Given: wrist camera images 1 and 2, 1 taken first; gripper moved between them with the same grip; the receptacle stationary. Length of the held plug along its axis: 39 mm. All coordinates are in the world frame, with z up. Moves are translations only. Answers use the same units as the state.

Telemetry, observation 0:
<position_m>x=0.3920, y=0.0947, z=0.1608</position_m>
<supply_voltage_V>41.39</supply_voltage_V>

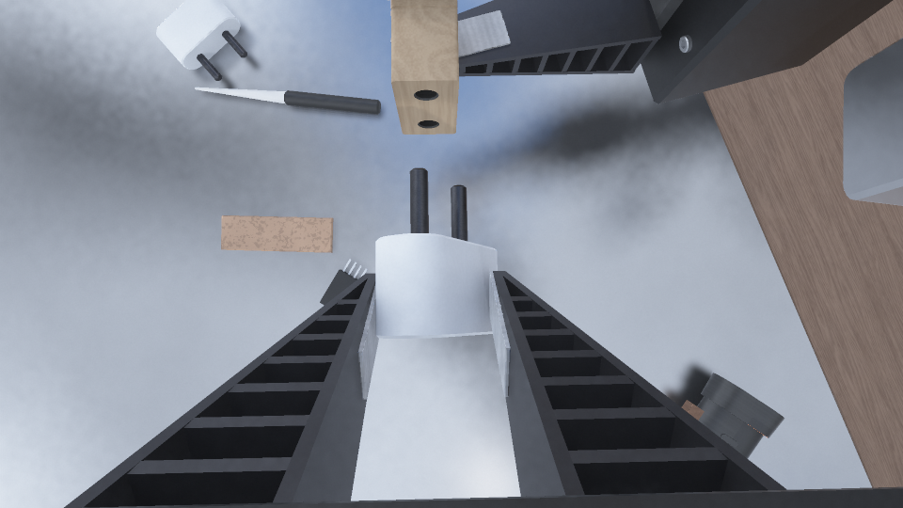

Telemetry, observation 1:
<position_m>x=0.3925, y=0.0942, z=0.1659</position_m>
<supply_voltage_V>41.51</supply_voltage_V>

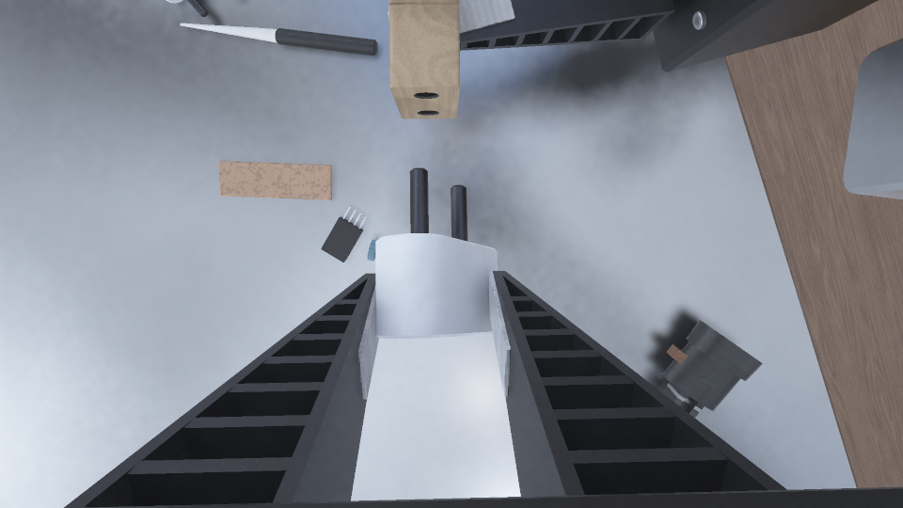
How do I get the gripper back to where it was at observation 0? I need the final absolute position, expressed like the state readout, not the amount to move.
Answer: x=0.3920, y=0.0947, z=0.1608

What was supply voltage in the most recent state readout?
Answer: 41.51 V
